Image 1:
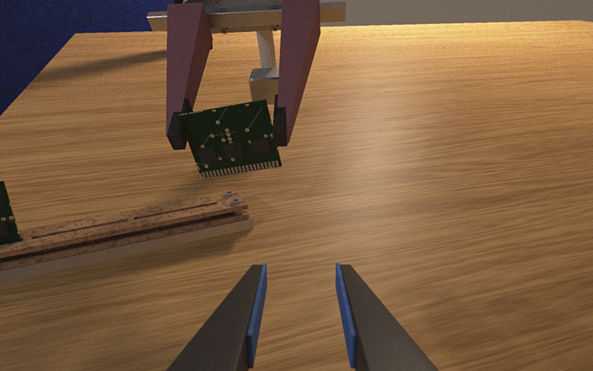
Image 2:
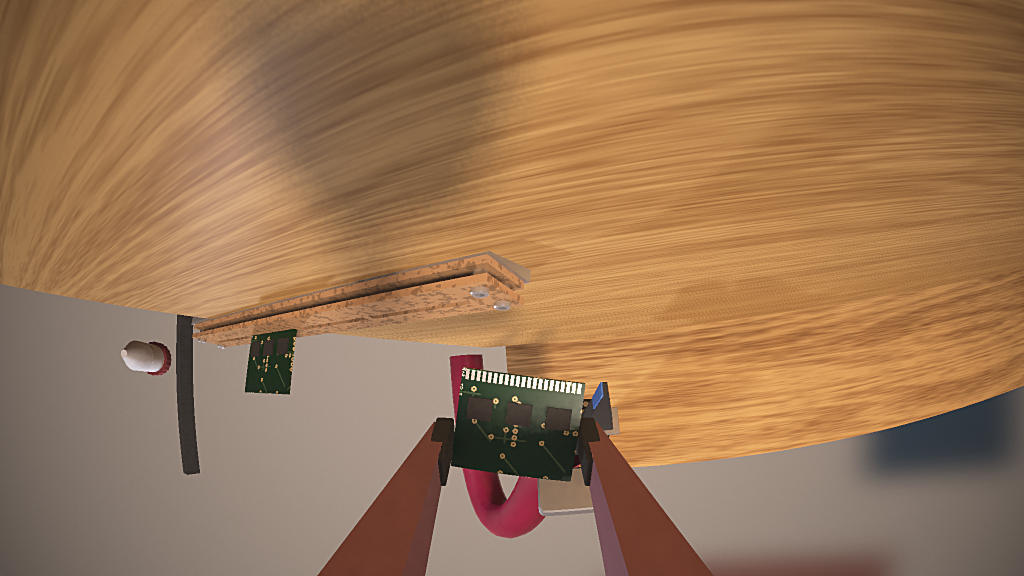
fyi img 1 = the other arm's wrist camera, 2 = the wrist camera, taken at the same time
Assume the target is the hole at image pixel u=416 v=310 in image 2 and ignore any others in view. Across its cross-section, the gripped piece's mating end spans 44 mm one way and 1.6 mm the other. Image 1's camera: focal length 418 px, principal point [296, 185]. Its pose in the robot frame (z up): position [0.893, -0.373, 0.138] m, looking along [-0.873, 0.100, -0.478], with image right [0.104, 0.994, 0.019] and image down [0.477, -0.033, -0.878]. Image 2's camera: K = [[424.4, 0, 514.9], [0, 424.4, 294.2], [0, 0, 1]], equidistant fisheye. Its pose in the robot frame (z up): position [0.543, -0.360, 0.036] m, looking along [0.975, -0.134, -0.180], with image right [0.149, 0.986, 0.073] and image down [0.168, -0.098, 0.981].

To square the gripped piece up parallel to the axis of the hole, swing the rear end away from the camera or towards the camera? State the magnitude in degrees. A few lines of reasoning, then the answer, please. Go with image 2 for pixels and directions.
If it were straight, the gripped piece would be seen about 82° from end-on
It's seen about 95° from end-on
Its rear end leans 95 - 82 = 13° away from the camera, so its leading end points towards the camera
Final answer: towards, 13°
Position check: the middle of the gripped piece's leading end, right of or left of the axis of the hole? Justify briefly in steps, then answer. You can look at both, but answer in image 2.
Leading end at [524, 375], hole at [416, 310]
Gap along the axis ≈ 22.7 mm
Pushed straight in, it lands at [524, 314]
Its miss has a component of 108.7 px right
Scale that way ≈ 2.74 px/mm
Offset = 108.7 / 2.74 = 39.7 mm
Final answer: right
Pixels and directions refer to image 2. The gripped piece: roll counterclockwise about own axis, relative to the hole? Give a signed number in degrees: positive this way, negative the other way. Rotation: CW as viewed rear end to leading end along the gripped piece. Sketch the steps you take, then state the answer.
Across its leading end, its midline runs from [464, 367] to [584, 383]
Matched to the hole, that would run from [473, 366] to [582, 385]
So it's rolled about 26° clockwise
Final answer: -26
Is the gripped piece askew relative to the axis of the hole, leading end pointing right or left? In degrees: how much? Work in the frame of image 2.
right, 6°
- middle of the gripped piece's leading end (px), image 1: [241, 172]
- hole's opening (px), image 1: [177, 210]
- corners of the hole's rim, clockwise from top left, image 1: [134, 217], [216, 201], [217, 203], [134, 219]
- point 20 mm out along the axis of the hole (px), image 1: [171, 176]
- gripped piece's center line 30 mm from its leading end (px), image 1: [225, 120]
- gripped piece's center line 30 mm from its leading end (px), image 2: [513, 456]
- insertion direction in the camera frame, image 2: [0.00, -0.94, 0.33]
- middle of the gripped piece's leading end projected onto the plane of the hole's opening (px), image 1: [245, 211]
